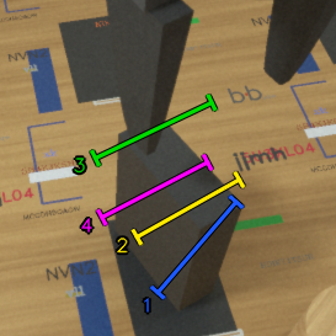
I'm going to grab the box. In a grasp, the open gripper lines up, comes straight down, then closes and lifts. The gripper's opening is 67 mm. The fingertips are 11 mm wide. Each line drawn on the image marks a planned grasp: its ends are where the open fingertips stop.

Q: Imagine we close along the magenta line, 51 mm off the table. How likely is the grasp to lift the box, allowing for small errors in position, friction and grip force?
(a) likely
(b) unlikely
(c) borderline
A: a
